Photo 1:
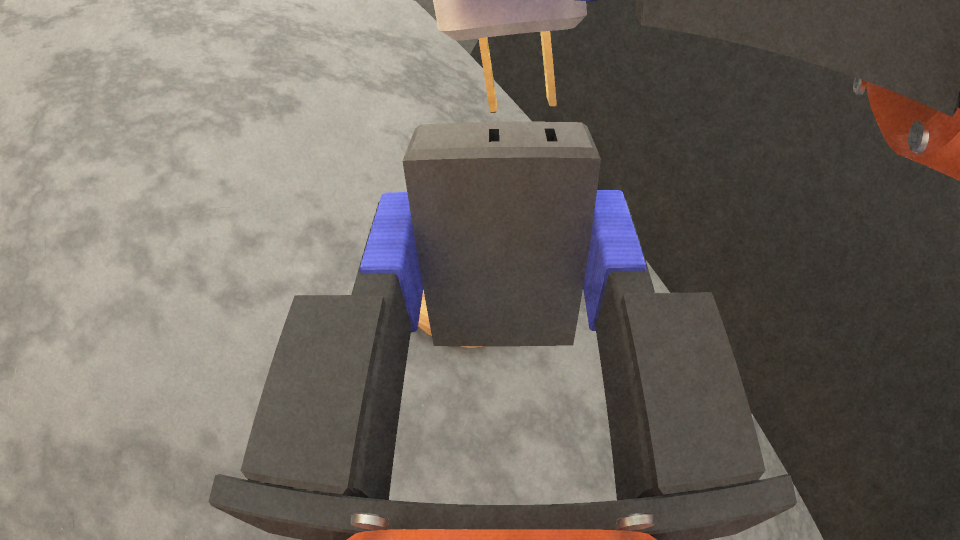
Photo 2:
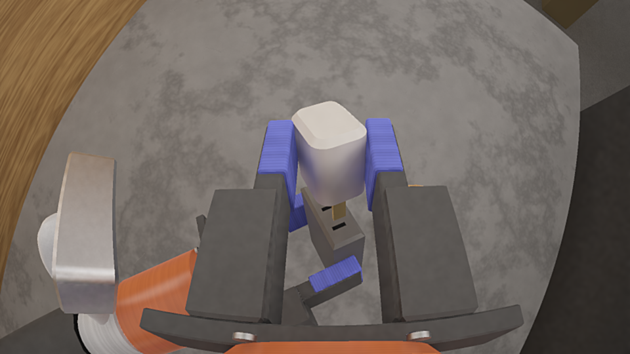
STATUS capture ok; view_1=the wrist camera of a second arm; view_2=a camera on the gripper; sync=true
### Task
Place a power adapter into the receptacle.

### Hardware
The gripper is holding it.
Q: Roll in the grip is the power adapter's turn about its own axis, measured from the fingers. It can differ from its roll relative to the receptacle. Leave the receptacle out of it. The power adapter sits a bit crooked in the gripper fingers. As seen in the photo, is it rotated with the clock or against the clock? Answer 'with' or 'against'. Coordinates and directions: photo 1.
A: against
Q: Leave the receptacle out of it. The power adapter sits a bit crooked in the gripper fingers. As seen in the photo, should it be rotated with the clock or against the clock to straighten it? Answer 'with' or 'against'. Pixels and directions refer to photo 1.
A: with
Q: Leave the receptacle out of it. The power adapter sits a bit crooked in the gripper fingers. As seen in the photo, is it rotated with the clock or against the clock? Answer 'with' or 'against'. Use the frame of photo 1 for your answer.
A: against
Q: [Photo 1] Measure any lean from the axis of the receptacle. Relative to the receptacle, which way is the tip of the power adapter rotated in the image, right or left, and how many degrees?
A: Right, 6 degrees
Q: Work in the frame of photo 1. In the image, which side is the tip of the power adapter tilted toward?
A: Right
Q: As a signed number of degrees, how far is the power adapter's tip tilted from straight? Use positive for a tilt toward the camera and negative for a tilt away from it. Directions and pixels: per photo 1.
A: +2°
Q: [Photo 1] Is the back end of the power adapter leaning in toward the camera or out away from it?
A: away
